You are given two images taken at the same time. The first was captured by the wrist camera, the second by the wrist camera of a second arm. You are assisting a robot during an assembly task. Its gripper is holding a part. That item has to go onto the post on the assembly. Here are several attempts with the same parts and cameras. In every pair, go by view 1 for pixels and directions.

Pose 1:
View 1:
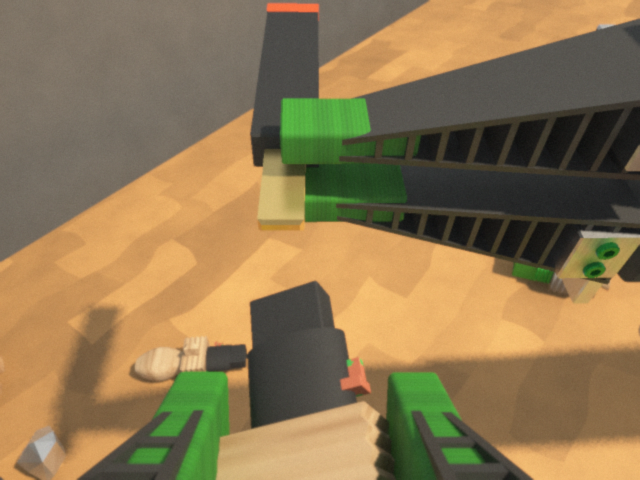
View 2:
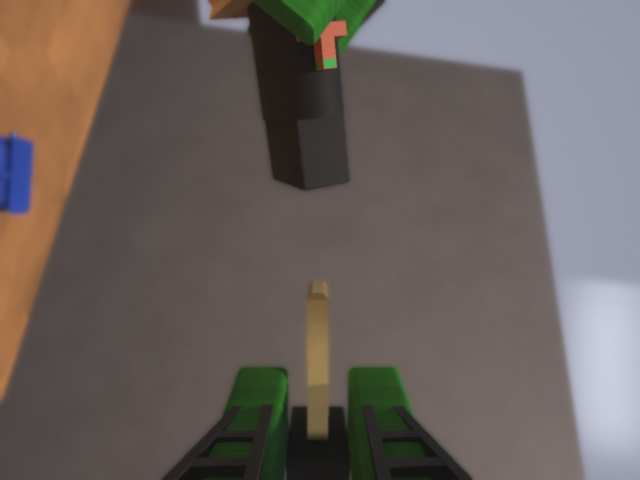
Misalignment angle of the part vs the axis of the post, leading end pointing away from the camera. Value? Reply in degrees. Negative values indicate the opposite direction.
-6
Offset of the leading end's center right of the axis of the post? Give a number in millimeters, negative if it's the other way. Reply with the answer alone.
2.7
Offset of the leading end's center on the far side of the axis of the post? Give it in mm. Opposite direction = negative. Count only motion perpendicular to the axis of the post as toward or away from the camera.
1.3
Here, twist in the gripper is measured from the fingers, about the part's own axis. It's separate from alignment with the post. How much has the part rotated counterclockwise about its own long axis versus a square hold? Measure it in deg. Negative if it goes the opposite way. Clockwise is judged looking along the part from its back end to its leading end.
23
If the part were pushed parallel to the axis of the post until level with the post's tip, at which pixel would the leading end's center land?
(292, 232)
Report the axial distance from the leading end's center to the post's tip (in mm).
18.4

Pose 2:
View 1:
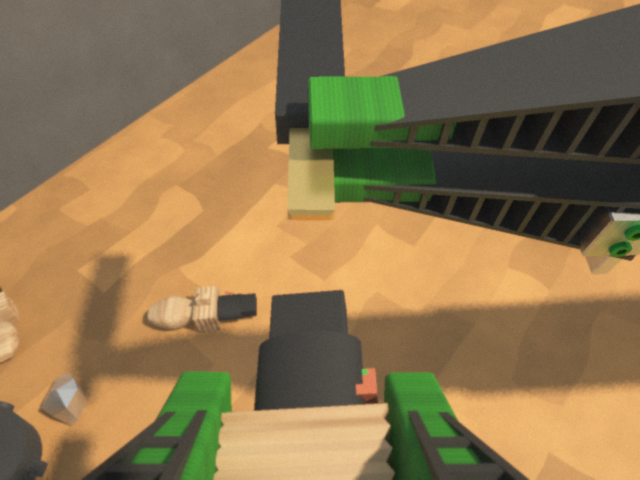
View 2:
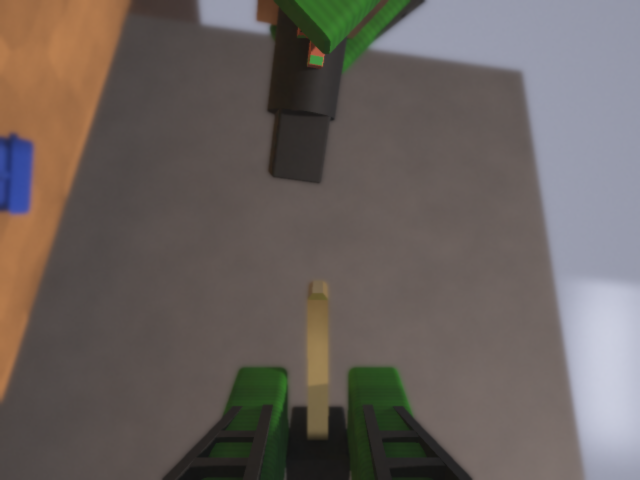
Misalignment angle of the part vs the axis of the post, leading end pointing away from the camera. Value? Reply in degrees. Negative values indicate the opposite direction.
8
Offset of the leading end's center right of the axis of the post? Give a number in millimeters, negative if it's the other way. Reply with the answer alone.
-0.2
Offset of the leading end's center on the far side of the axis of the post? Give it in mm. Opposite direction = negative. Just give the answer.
4.3
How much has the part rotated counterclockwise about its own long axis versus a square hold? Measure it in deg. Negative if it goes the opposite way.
8
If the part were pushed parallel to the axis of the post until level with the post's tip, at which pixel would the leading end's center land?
(310, 229)
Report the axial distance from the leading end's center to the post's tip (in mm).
18.8
